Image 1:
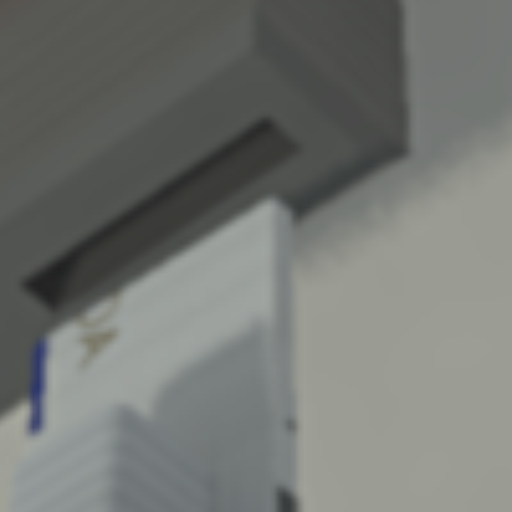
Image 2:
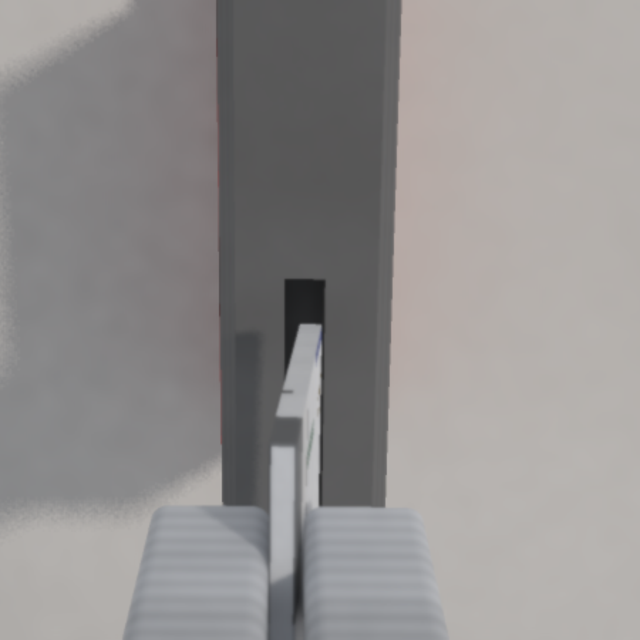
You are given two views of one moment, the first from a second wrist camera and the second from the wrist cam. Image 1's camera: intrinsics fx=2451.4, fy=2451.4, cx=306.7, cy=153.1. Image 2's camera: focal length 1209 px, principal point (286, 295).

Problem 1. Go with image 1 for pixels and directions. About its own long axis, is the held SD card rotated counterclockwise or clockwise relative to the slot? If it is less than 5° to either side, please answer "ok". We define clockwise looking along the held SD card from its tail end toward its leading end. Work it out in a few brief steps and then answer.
Across its leading end, its midline runs from (44, 349) to (281, 203)
Matched to the slot, that would run from (45, 350) to (281, 203)
So it's rolled about 0°
=> ok

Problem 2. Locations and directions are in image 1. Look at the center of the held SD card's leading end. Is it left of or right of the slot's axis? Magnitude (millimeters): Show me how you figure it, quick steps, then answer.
Leading end at (159, 278), slot at (157, 218)
Gap along the axis ≈ 8.3 mm
Pushed straight in, it lands at (165, 206)
Its miss has a component of 6.6 px right
Scale that way ≈ 12.95 px/mm
Offset = 6.6 / 12.95 = 0.5 mm
=> 0.5 mm right

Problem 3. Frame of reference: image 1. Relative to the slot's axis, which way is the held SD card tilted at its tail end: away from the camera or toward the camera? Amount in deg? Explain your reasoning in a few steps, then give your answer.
If it were straight, the held SD card would be seen about 42° from end-on
It's seen about 47° from end-on
Its tail end leans 47 - 42 = 5° away from the camera, so its leading end points toward the camera
=> 5° away

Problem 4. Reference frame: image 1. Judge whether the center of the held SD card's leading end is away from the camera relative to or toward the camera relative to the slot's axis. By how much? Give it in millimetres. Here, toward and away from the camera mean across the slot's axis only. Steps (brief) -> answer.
Image 1: leading end at (159, 278), slot at (157, 218)
Image 2: leading end at (309, 438), slot at (303, 396)
Let g be the gap along the axis, d the offset away from image 1's camera, and s the offset to the right in image 1
s ≈ 0.5 mm
In image 1 it looks 4.5 mm out along the axis: 0.65 g + 0.76 d = 4.5
In image 2 it looks 4.2 mm out along the axis: 0.37 g - 0.69 d + 0.63 s = 4.2
Solving: g = 8.3 mm, d = -1.2 mm
=> 1.2 mm toward

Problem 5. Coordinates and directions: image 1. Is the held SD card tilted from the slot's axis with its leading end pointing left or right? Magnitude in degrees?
2° left
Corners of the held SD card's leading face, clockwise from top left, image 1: (35, 343), (272, 196), (291, 211), (54, 356)
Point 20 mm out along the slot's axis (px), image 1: (144, 401)
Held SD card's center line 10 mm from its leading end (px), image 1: (156, 381)
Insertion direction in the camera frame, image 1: [0.00, -0.63, 0.78]
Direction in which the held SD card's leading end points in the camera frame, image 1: [-0.02, -0.69, 0.72]
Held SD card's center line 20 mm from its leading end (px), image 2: (293, 524)
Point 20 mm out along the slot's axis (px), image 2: (305, 477)
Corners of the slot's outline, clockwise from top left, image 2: (284, 278), (325, 279), (321, 507), (283, 507)
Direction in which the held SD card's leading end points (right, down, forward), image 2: [0.08, -0.25, 0.96]
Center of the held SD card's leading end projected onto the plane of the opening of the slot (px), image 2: (308, 407)

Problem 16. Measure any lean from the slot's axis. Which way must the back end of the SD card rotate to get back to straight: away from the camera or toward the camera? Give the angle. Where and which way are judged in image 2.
Away from the camera, 2°

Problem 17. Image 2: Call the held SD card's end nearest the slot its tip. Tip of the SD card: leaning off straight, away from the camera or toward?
Away

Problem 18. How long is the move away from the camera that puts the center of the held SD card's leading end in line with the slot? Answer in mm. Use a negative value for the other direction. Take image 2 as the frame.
-1.3
